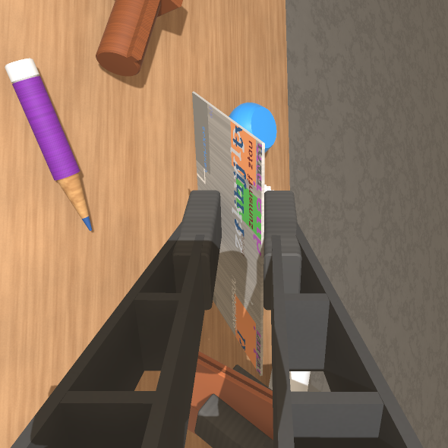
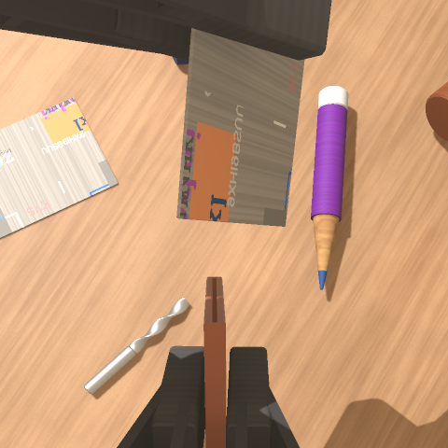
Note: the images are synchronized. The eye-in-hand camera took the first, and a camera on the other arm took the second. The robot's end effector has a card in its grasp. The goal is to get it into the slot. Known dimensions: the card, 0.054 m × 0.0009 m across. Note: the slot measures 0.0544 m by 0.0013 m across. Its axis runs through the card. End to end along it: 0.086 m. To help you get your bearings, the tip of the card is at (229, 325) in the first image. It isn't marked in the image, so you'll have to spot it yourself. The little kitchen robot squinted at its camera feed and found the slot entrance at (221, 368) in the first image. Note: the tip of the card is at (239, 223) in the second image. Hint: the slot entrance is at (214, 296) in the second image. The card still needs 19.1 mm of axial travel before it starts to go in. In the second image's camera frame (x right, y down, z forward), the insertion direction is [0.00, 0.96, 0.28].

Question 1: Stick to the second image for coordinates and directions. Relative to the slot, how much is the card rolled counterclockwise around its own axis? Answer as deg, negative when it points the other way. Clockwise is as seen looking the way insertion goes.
-32
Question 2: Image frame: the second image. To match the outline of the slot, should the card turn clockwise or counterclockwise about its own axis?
Counterclockwise
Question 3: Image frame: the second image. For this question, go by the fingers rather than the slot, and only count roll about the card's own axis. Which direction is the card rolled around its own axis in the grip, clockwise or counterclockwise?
Counterclockwise
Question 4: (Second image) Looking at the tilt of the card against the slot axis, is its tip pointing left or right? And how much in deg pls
Left, 6°
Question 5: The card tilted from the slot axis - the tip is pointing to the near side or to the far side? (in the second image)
Near side
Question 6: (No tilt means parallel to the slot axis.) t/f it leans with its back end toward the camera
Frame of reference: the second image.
false
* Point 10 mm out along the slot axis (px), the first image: (220, 352)
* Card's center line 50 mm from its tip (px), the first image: (226, 214)
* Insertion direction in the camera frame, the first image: [-0.02, 0.84, 0.55]
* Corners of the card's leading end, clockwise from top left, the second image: (180, 218), (280, 226), (283, 226), (183, 219)
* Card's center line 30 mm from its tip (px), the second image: (251, 100)
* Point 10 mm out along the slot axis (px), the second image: (214, 258)
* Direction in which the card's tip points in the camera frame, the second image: [-0.11, 0.97, 0.20]
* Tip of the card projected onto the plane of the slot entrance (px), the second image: (239, 296)
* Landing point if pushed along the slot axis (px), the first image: (230, 356)
